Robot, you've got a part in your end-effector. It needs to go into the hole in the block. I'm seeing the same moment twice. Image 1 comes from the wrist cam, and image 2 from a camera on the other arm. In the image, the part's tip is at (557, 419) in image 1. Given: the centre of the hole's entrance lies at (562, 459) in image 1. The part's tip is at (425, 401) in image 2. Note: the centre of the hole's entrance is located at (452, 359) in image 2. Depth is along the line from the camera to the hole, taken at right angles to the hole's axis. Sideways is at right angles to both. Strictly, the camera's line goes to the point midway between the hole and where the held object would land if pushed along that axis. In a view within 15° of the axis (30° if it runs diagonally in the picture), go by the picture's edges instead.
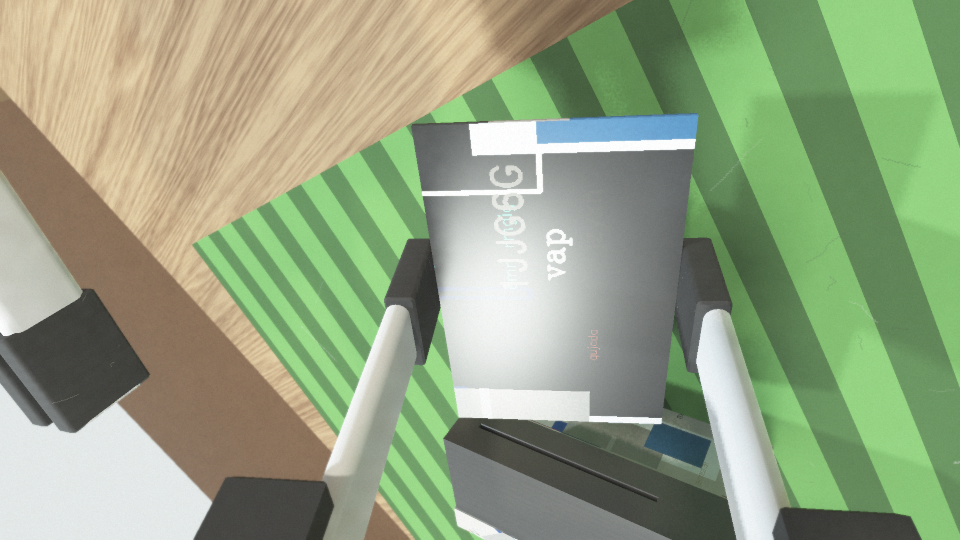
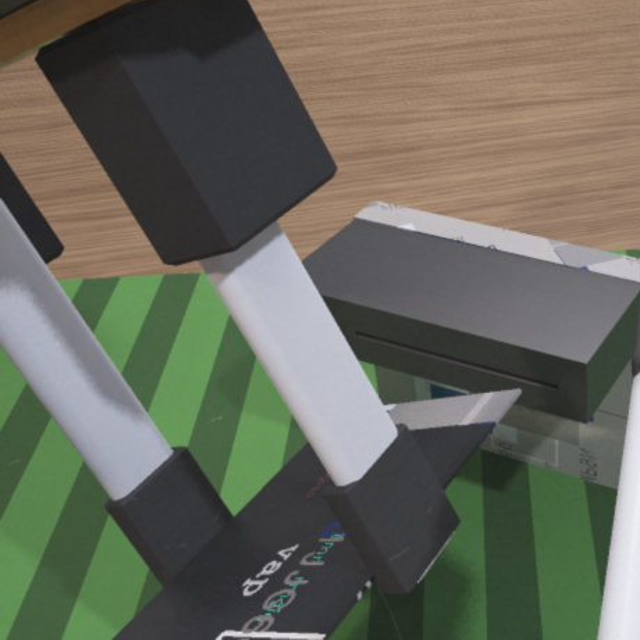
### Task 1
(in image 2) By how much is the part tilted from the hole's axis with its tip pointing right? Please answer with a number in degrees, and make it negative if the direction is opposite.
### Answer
0

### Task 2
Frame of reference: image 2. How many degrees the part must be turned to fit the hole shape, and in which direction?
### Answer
24° clockwise

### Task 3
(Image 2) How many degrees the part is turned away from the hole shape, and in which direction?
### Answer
24° counterclockwise

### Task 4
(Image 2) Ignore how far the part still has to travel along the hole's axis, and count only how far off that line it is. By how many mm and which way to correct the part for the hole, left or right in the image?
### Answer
1.8 mm left

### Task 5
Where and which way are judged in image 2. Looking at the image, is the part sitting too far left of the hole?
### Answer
No
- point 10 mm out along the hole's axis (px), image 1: (561, 437)
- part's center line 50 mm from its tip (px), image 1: (553, 271)
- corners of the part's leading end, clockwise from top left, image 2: (343, 410), (515, 388), (517, 392), (344, 413)
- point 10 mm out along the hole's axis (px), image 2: (430, 383)
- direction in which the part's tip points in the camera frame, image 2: [0.40, -0.51, 0.76]
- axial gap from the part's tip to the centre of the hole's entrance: 15.3 mm
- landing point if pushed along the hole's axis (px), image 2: (458, 364)
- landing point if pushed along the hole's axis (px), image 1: (558, 455)
